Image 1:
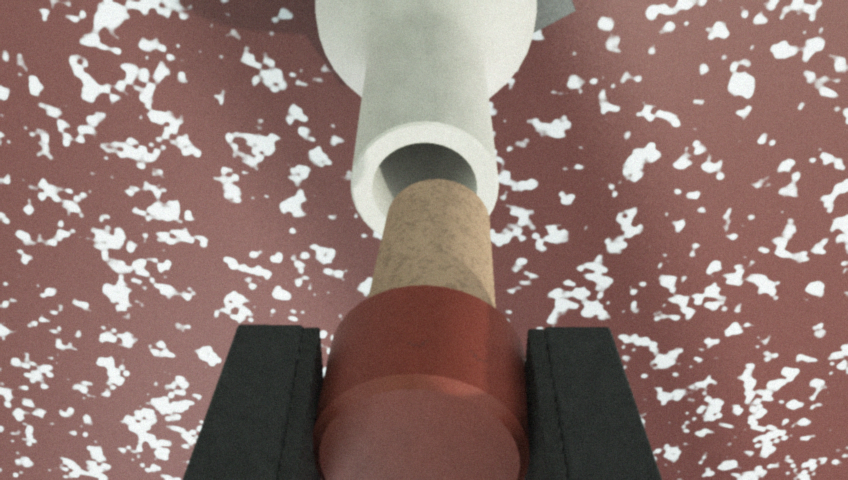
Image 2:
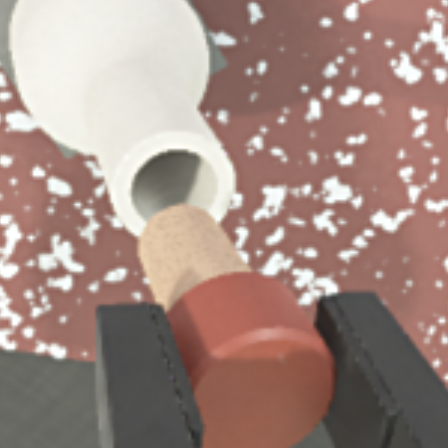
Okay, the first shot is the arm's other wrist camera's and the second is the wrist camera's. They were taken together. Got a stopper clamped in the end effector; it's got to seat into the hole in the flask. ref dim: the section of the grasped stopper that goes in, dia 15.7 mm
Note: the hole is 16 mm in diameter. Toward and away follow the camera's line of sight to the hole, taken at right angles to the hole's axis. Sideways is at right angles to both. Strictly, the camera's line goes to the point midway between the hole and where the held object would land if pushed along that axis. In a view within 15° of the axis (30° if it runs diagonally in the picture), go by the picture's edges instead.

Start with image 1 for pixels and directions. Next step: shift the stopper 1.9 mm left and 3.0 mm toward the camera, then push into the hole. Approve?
No. That move goes the wrong way. Tilt the stopper's tail end 3 degrees right, pivoting on its leading end. Shift the stopper 1.9 mm left and 3.0 mm away from the camera. Then slide it straight in.
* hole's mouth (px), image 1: (424, 188)
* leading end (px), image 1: (438, 223)
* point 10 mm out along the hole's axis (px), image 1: (424, 225)
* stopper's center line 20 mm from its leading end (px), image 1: (430, 315)
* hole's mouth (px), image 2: (174, 189)
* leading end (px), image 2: (179, 242)
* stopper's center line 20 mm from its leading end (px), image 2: (213, 307)
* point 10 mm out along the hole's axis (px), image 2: (186, 215)
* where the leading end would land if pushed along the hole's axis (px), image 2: (163, 205)
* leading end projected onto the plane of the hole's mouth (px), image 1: (437, 171)
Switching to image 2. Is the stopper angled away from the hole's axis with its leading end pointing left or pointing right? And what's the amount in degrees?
3 degrees left
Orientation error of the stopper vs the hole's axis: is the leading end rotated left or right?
left
